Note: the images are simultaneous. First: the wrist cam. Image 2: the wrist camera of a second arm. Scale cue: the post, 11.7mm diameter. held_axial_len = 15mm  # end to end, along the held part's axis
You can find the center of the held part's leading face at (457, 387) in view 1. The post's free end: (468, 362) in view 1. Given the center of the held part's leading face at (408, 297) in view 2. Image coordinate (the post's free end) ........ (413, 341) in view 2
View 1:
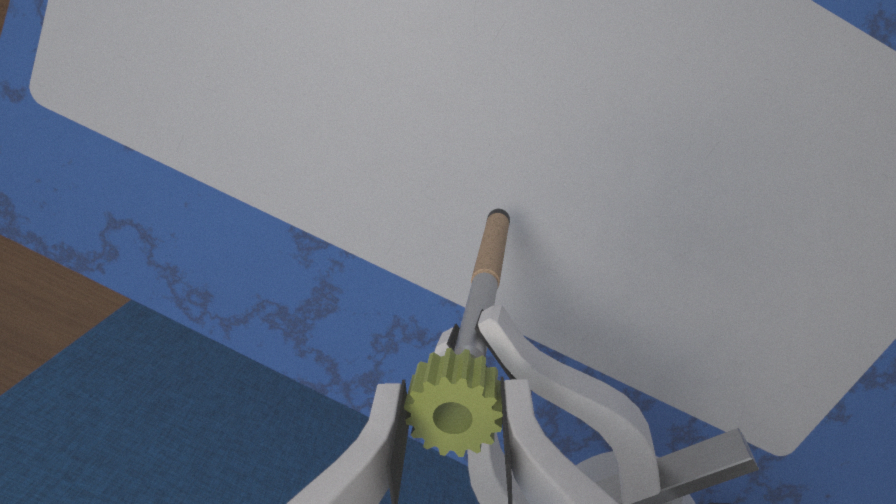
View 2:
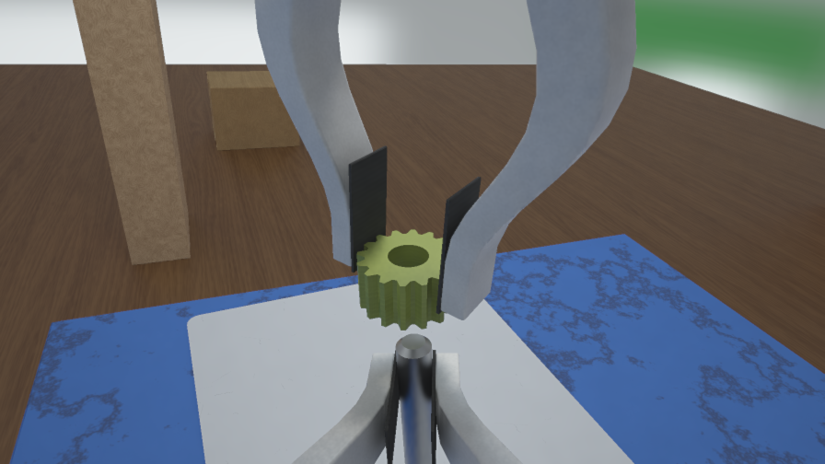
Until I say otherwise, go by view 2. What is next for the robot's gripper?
Swing the held part's back end 2° to the left, pivoting on its leading end. Move the held part 0.6 mm to the right and 1.9 mm nearer to the camera. Then push it straight on.
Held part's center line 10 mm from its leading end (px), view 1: (454, 406)
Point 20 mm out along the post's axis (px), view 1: (460, 398)
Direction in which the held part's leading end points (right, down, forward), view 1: [0.10, -0.40, 0.91]
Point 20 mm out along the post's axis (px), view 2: (410, 289)
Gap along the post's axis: 15.8 mm
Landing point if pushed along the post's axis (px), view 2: (411, 337)
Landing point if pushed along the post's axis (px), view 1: (463, 359)

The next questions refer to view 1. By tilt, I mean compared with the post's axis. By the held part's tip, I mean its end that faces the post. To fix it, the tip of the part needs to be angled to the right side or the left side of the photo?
It needs to be angled to the right side.
